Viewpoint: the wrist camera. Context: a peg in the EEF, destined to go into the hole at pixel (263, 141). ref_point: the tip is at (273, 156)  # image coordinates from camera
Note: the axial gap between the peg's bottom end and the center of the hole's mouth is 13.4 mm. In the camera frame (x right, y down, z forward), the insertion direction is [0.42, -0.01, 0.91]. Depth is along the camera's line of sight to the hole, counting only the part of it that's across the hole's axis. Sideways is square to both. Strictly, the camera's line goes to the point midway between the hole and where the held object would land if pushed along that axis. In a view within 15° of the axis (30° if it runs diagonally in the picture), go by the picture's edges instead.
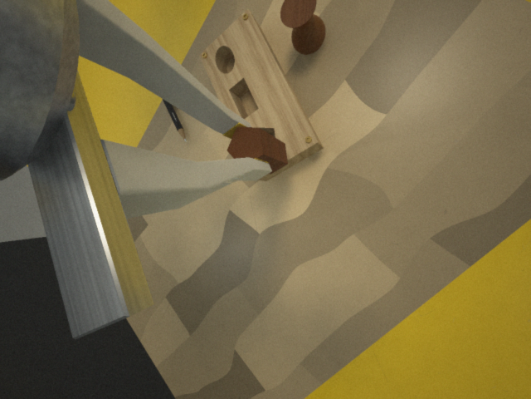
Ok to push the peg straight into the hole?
Not yet. Move the peg 8.1 mm toward the top of the picture and 21.2 mm further from the camera. Then guide it straight in.

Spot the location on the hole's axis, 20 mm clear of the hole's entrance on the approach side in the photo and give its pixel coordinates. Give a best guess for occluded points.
(252, 135)

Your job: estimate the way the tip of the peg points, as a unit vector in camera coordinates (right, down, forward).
[0.42, -0.01, 0.91]

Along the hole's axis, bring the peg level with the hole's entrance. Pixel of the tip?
(279, 159)

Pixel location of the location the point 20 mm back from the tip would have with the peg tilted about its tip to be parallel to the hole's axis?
(262, 152)
